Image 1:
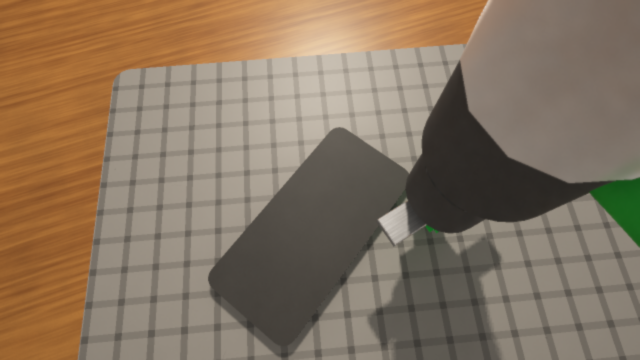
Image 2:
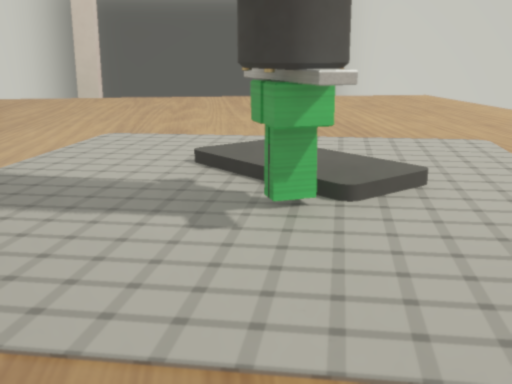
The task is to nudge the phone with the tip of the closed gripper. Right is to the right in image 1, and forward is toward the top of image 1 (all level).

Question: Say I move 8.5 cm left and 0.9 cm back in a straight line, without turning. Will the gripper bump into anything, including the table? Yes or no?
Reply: Yes
